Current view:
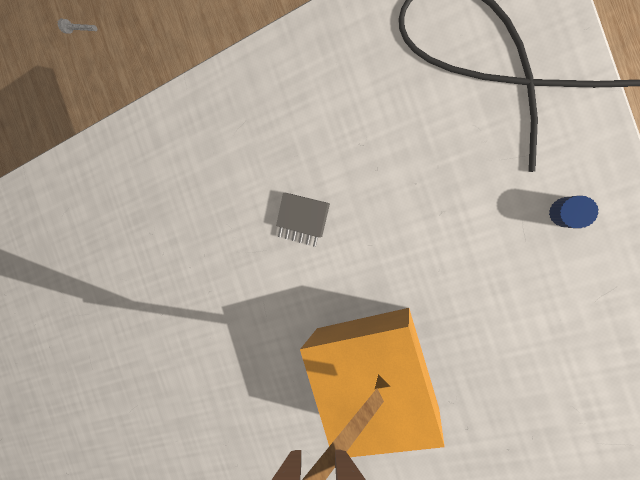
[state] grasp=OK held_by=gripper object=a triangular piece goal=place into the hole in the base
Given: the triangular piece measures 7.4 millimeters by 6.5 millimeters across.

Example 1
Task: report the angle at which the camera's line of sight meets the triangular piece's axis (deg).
43.7 degrees
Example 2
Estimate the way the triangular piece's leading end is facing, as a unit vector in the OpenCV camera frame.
[0.57, -0.19, 0.80]
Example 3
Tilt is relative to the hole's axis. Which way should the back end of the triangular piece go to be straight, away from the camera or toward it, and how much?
Toward the camera, 10.3 degrees.
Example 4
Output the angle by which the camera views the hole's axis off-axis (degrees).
28.1 degrees
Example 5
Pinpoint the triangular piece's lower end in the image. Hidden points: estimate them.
(377,395)
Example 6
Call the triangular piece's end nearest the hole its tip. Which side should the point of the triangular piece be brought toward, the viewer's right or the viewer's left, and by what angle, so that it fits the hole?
The viewer's left, 18.8°
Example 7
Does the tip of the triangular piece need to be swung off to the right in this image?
No.
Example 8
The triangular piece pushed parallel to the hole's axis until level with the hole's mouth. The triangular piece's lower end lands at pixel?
(379,383)
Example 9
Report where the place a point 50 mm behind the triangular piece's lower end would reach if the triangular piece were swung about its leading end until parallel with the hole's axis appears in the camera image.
(364,466)
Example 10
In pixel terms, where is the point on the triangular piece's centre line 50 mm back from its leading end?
(321,465)
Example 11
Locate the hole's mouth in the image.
(381,383)
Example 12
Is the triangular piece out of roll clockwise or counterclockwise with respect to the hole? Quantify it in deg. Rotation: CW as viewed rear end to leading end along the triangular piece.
Clockwise, 17.4 degrees
